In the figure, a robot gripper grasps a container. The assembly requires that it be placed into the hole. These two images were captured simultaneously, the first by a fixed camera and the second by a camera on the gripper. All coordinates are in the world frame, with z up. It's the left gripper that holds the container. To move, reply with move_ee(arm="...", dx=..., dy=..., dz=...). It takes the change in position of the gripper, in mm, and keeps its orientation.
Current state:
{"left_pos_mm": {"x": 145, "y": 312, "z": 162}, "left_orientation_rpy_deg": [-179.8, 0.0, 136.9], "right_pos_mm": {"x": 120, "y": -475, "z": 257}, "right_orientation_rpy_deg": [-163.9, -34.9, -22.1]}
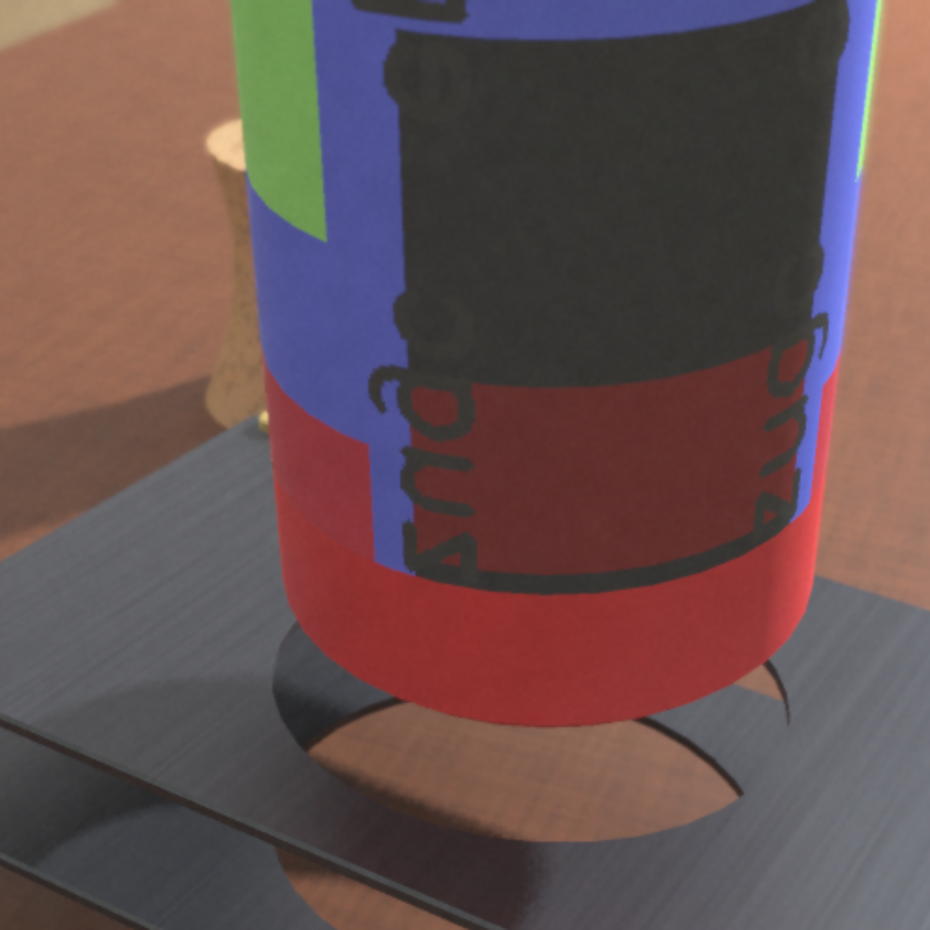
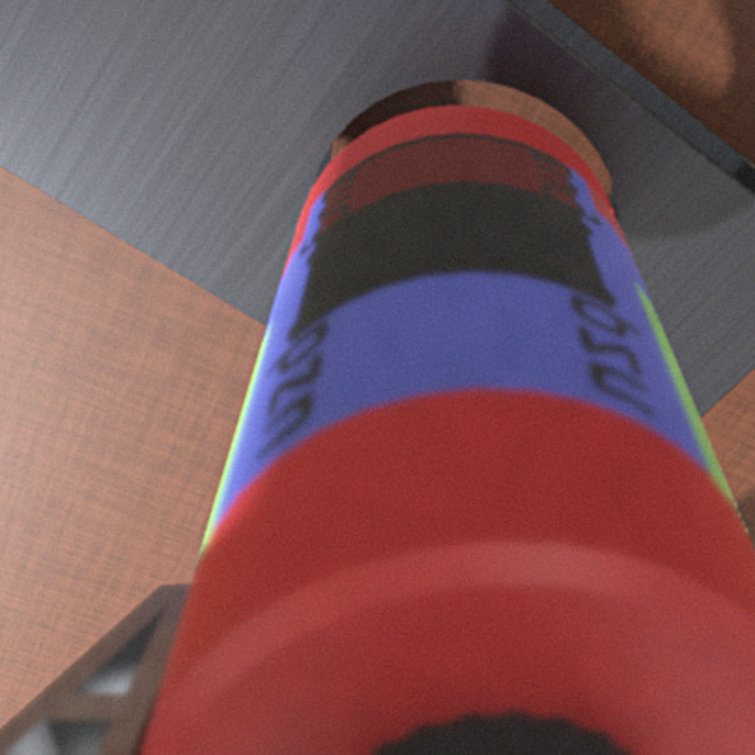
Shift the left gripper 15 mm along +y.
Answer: move_ee(arm="left", dx=0, dy=15, dz=0)
